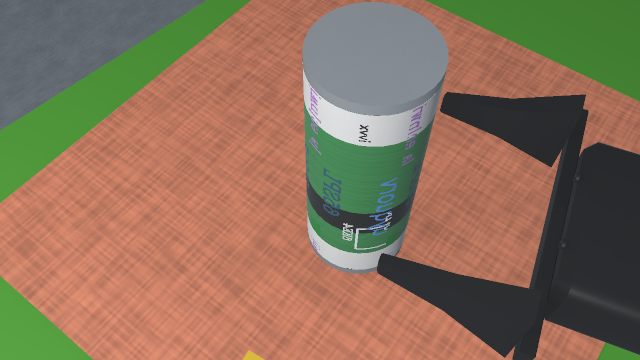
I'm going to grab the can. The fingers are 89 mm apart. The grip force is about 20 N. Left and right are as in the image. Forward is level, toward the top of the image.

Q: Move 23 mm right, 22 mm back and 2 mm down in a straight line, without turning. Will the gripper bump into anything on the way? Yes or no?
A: No
